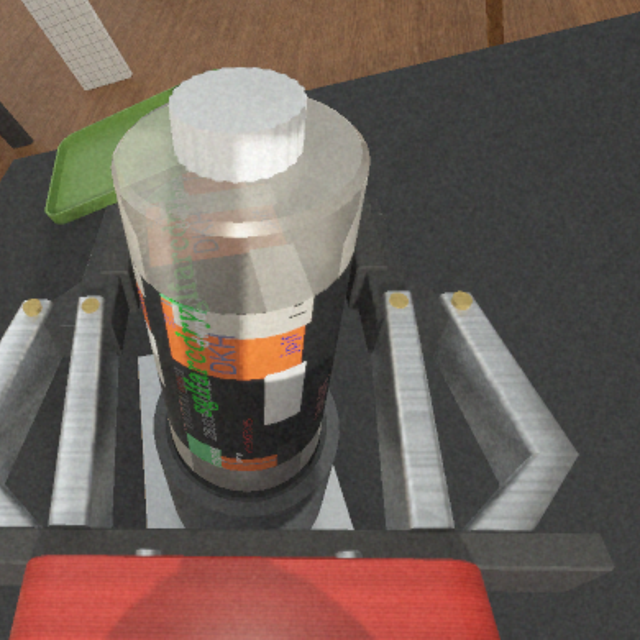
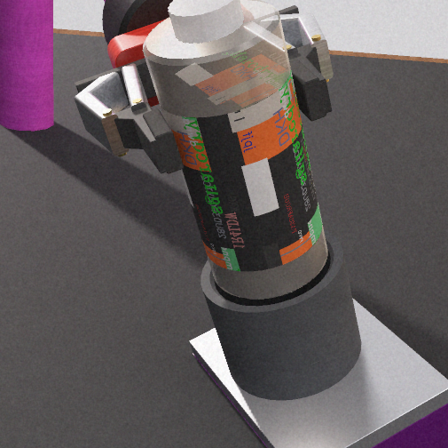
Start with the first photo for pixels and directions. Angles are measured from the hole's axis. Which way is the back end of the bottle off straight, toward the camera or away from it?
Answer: Away from the camera, by 1.7°.
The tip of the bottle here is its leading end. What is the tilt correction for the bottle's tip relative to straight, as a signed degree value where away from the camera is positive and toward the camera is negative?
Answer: +1.7°
